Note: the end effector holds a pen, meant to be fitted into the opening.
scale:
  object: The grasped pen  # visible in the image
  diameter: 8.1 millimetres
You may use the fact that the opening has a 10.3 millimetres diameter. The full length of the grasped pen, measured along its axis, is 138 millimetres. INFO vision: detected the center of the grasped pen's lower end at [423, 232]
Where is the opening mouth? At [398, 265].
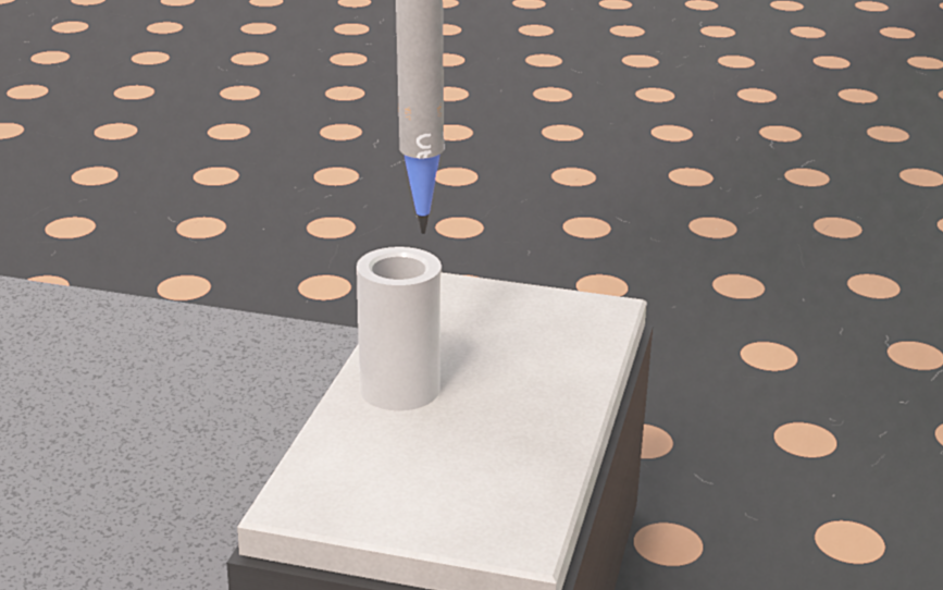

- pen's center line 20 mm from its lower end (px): [421, 136]
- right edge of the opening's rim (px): [426, 265]
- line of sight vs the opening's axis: 63°
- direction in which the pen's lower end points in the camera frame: [-0.01, 0.85, 0.53]
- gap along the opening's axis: 4.9 mm
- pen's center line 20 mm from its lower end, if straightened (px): [423, 134]
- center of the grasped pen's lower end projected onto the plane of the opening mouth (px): [423, 256]

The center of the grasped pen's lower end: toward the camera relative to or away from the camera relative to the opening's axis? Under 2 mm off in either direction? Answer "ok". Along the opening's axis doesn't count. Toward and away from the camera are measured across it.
away

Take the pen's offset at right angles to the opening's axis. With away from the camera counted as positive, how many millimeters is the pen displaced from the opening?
4.0 mm

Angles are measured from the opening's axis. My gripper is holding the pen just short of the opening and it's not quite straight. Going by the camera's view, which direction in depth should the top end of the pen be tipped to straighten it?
Away from the camera

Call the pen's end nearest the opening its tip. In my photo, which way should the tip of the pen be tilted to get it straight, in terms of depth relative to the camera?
Toward the camera

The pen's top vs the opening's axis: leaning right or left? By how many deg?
1° left
